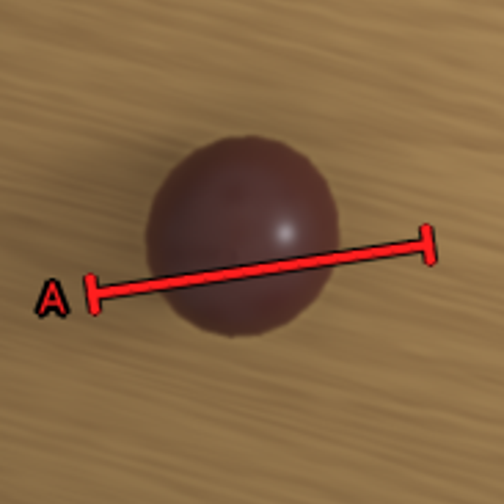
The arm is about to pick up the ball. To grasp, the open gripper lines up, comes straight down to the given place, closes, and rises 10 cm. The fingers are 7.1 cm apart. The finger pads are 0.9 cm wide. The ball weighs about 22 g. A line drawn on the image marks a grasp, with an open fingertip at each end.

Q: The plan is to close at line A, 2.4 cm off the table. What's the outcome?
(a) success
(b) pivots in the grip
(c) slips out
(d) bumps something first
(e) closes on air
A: a
